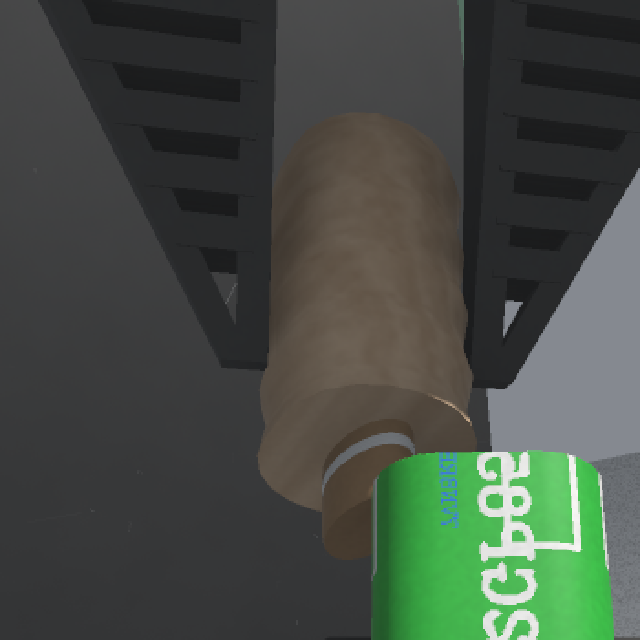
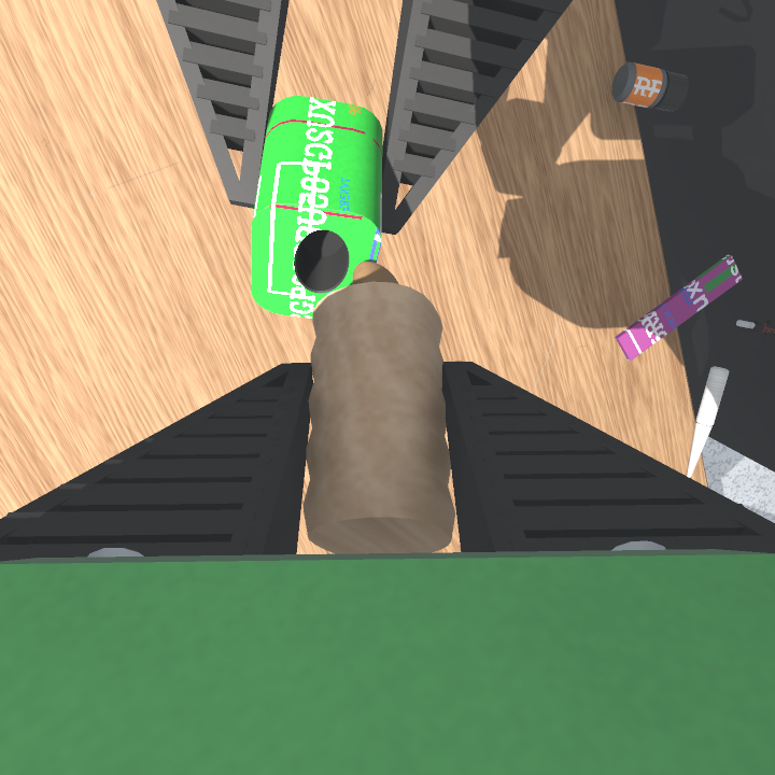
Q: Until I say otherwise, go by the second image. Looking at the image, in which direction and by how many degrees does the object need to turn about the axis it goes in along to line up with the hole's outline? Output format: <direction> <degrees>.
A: clockwise 32

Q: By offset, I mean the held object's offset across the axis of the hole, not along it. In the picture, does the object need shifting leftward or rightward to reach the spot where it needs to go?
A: It needs shifting leftward.

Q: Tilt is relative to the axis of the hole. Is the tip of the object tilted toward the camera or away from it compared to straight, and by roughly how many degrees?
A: Toward the camera, 2°

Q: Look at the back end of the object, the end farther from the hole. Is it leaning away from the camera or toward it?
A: Away

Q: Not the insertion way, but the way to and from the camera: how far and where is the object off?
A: 4 mm too far from the camera

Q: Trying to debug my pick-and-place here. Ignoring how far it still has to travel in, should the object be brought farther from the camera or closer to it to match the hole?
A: Closer

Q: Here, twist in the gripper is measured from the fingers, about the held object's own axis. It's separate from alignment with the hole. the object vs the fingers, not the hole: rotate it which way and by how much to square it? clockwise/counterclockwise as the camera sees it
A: clockwise, 22°
